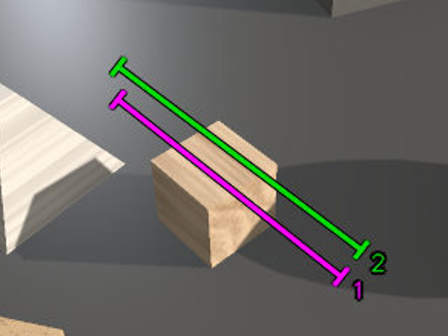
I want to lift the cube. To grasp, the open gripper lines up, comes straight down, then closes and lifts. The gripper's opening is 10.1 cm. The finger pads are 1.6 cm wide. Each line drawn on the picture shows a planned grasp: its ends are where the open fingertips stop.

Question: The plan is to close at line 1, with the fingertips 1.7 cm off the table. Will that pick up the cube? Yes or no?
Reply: Yes
